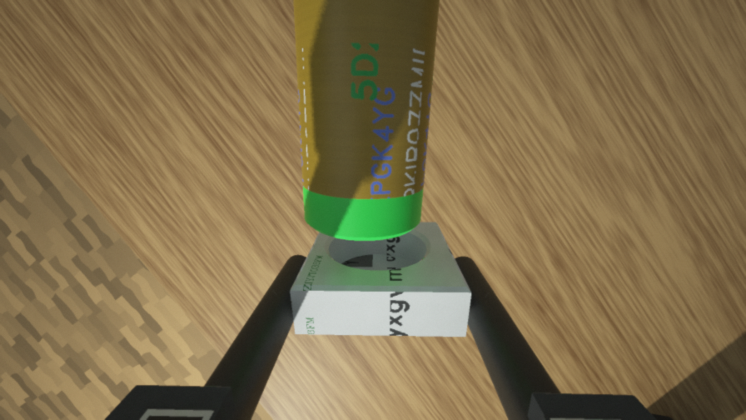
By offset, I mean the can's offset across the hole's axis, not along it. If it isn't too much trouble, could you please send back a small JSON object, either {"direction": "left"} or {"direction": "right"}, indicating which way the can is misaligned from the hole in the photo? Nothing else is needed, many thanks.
{"direction": "left"}
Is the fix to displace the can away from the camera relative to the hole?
Yes
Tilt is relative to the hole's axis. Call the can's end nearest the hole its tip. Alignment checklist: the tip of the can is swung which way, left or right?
left
